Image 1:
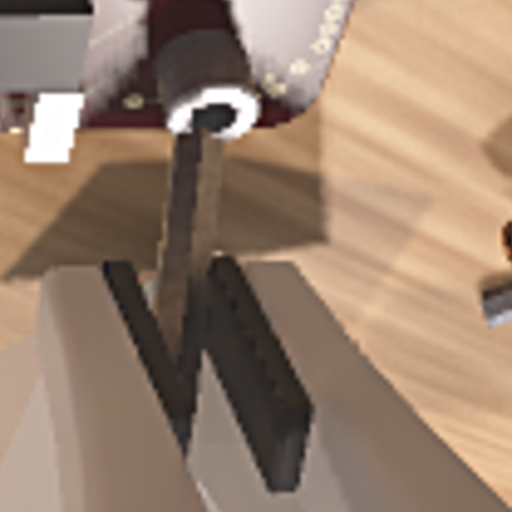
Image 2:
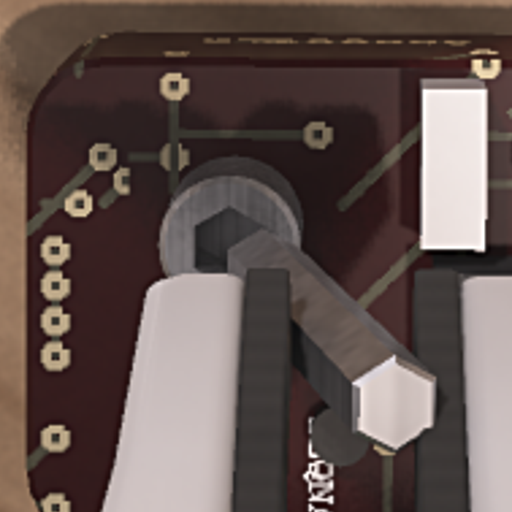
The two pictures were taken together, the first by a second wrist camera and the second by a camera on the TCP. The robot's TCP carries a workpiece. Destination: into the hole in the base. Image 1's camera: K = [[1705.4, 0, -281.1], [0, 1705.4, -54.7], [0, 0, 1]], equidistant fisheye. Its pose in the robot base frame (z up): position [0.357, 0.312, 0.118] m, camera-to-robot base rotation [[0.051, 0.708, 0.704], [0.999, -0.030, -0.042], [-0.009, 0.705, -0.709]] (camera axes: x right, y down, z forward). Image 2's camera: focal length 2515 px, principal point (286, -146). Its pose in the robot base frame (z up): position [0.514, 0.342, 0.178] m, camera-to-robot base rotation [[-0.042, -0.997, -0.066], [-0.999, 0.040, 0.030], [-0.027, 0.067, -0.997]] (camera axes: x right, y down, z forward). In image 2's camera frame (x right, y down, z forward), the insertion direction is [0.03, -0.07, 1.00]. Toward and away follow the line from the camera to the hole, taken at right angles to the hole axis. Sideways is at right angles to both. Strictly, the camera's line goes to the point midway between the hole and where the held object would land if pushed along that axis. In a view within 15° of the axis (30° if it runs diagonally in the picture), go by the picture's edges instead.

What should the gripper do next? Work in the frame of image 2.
Swing the workpiece's tail end 15 degrees left, pivoting on its tip. Shift the workpiece 2.2 mm left. Then push it straight in.
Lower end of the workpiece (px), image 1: (198, 142)
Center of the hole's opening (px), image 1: (213, 118)
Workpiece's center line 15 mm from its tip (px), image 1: (184, 274)
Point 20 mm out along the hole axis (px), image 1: (253, 296)
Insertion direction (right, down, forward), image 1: [0.01, -0.71, 0.71]
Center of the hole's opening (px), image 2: (229, 247)
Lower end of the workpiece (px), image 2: (261, 267)
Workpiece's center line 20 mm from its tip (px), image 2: (341, 350)
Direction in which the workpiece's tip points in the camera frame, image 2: [-0.23, -0.07, 0.97]
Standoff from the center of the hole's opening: 3.3 mm
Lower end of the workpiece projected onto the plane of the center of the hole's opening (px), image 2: (263, 255)
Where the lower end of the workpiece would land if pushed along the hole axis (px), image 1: (192, 115)
